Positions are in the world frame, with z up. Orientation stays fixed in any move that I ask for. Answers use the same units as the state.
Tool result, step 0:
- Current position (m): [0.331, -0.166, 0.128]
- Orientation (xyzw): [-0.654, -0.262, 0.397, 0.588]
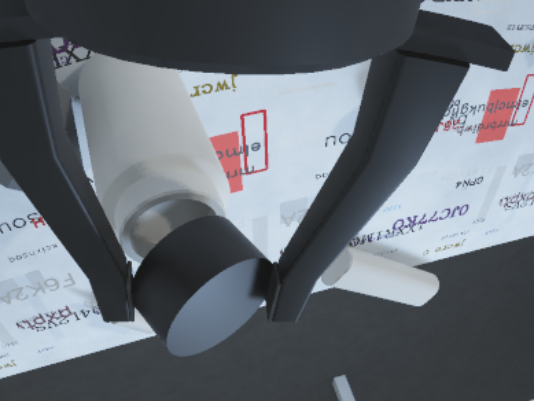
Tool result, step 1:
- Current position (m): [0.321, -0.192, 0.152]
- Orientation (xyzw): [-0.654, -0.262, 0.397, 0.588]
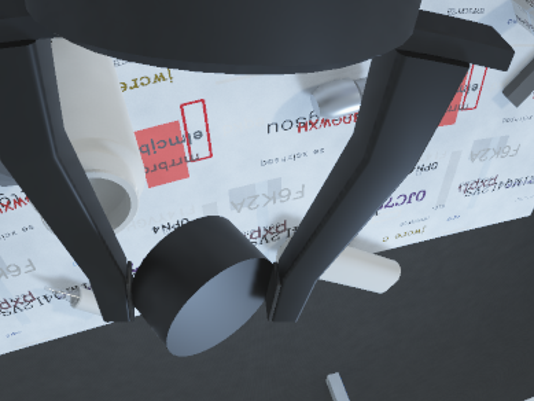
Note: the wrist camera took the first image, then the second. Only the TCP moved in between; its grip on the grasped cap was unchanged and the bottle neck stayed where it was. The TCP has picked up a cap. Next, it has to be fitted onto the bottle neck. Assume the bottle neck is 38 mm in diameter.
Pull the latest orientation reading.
[-0.654, -0.262, 0.397, 0.588]
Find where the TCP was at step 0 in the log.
[0.331, -0.166, 0.128]
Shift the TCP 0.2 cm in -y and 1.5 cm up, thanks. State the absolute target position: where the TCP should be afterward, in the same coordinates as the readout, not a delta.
[0.321, -0.194, 0.167]
